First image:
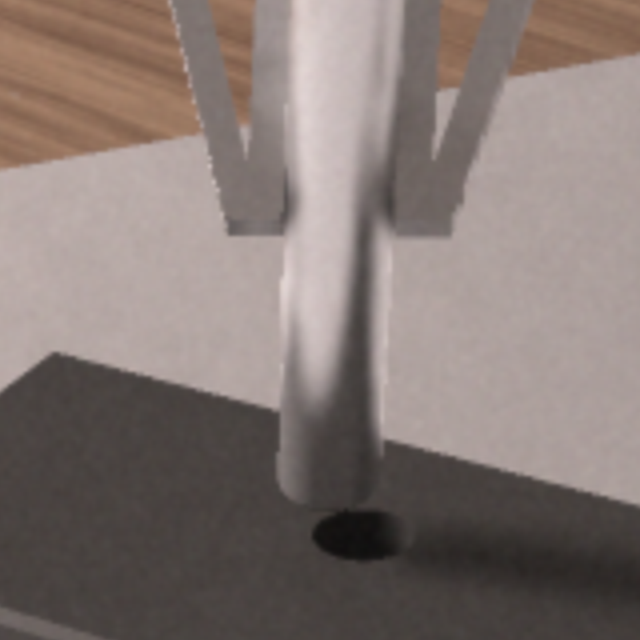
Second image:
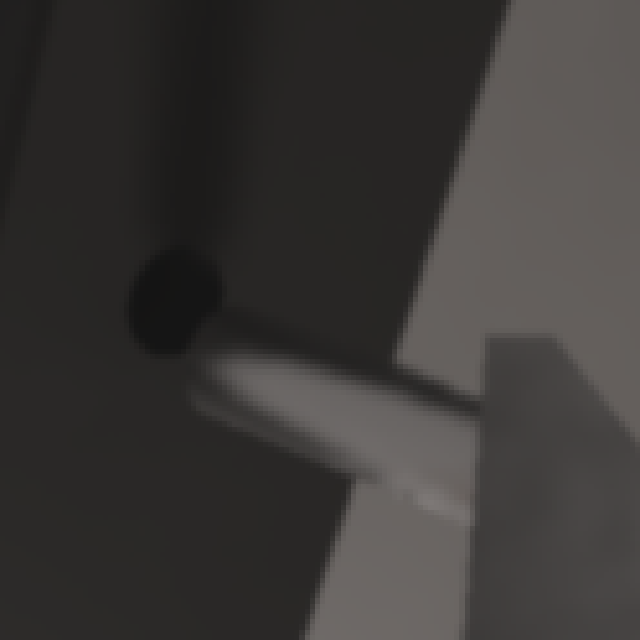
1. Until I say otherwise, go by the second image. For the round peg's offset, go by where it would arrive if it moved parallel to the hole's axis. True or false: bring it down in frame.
False
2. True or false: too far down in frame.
True
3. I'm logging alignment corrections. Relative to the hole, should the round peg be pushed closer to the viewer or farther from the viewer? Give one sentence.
It should be pushed closer to the viewer.
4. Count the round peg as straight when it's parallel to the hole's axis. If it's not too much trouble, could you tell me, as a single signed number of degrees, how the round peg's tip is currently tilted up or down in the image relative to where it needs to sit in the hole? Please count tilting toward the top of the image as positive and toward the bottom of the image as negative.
-6°
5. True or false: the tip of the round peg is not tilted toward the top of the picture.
True
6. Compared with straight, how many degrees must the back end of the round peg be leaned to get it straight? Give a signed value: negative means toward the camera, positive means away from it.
-6°
